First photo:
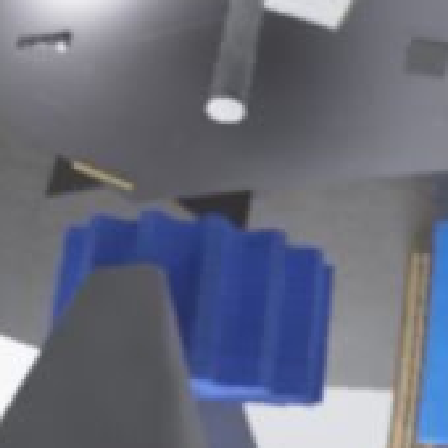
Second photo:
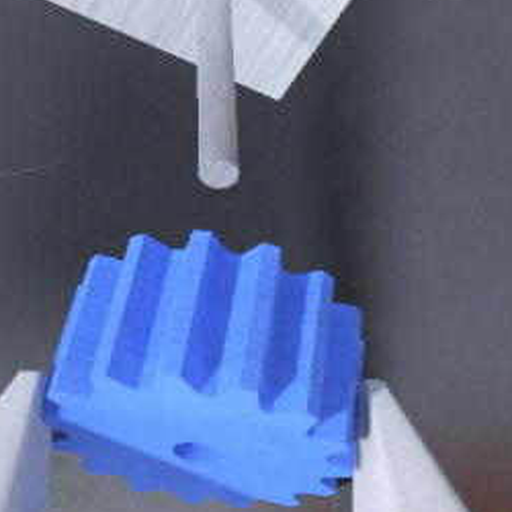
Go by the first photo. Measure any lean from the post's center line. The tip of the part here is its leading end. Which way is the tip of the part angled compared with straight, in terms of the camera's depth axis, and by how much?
Toward the camera, 10°
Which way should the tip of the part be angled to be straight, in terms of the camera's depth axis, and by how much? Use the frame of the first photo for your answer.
Away from the camera, 10°
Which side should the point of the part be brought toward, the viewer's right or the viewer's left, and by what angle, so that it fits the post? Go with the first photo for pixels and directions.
The viewer's right, 3°
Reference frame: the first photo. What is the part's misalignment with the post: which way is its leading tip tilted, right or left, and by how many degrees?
Left, 3 degrees
